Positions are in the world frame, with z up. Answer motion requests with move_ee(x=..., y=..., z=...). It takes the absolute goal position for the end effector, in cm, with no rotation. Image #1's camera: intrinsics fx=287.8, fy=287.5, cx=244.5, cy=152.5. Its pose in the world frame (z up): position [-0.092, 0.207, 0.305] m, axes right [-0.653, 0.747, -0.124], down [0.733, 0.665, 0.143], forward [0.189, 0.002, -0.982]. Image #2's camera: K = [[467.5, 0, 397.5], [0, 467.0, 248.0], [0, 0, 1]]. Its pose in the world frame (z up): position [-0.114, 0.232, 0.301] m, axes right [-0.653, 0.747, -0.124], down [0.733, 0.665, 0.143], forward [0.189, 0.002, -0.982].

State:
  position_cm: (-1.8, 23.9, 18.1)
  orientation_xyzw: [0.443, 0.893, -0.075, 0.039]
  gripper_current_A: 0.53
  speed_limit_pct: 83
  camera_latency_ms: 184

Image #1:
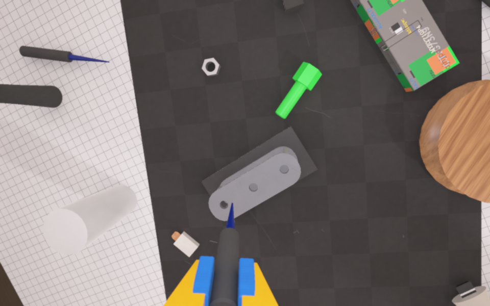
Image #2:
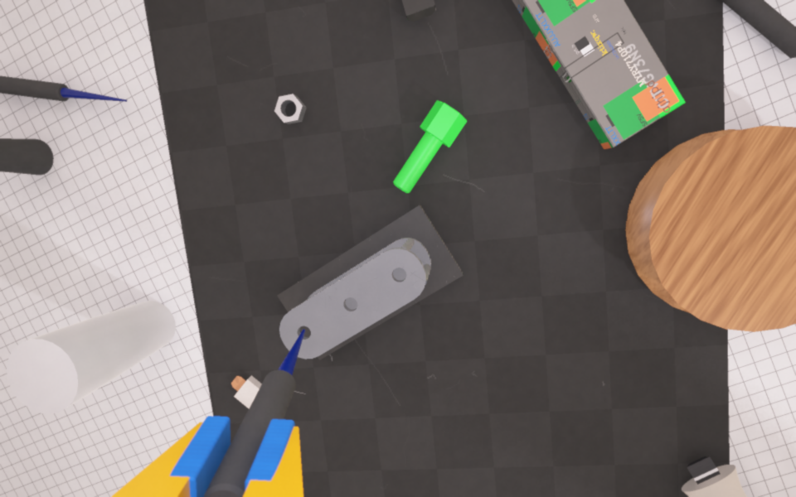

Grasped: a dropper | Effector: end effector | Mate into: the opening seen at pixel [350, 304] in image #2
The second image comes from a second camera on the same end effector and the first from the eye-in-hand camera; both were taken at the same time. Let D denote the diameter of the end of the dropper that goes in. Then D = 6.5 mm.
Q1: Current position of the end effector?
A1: (-1.8, 23.9, 18.1)
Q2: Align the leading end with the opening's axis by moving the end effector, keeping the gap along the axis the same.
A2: move_ee(x=-2.6, y=24.7, z=18.1)
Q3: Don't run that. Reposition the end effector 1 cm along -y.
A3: move_ee(x=-1.8, y=22.9, z=18.1)
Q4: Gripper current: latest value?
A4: 0.53 A
